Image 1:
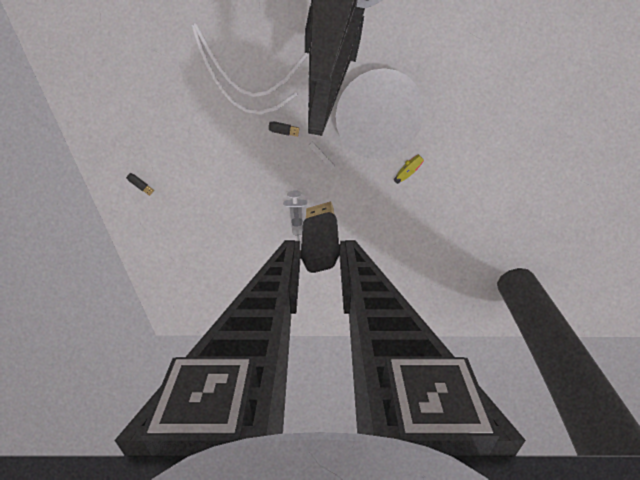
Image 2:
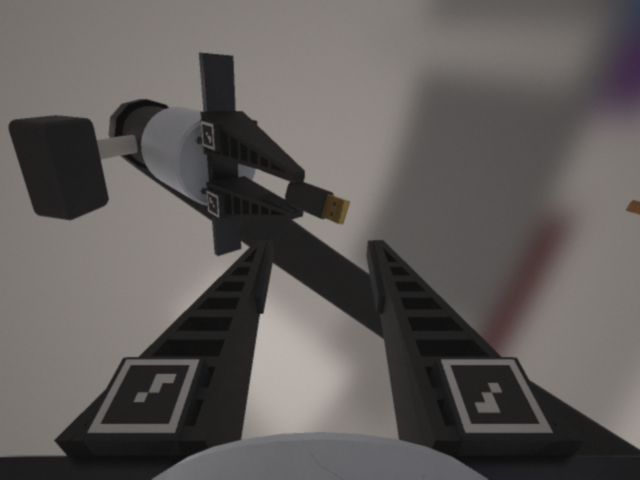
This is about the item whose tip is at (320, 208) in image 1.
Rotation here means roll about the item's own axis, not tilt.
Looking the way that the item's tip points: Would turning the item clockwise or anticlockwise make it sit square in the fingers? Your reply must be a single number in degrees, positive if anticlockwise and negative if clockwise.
-17.9

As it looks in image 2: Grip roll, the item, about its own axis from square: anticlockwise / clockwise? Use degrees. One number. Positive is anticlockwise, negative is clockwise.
-17.9
